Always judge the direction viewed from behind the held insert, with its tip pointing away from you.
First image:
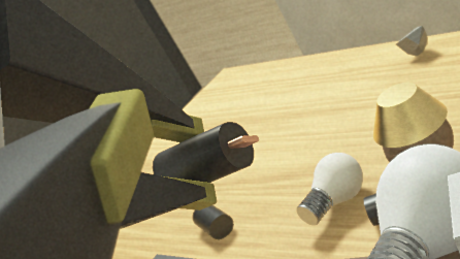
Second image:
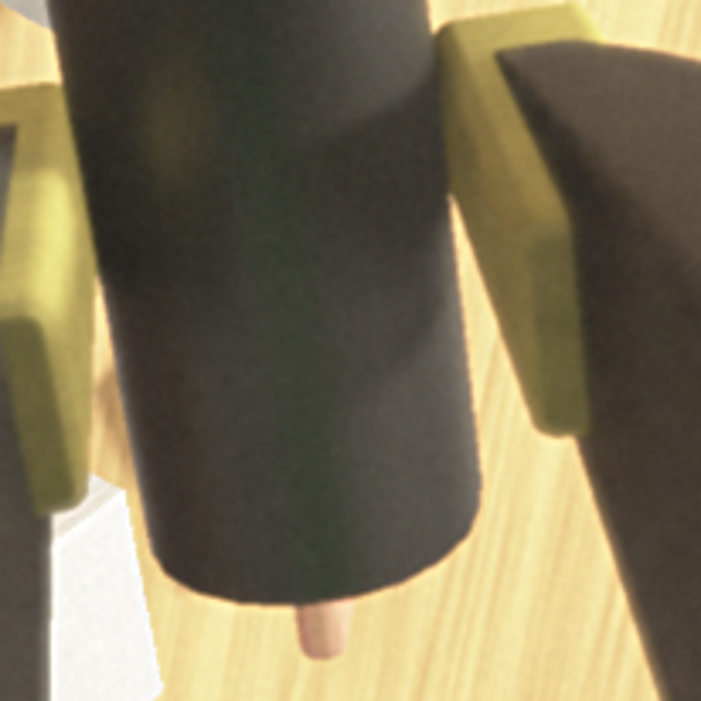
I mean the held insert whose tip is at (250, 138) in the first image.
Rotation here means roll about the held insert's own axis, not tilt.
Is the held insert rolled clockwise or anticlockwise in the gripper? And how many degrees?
11 deg clockwise
